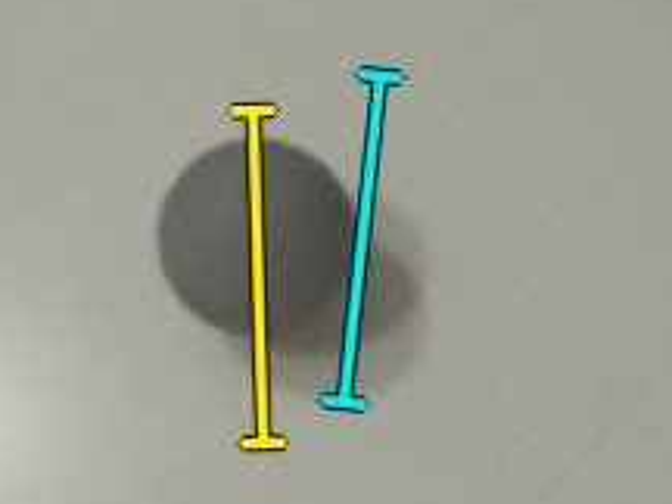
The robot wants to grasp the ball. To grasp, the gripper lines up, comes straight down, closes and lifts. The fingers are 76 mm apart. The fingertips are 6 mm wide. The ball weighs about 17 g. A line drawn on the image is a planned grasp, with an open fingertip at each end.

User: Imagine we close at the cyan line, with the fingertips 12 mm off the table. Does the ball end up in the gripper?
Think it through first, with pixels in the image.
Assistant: Open fingertips: (343, 402) and (380, 76)
Way in: clear.
The fingers overlap it by 17 mm from their tips.
They only catch its edge, so the first finger pushes it aside.
Answer: No
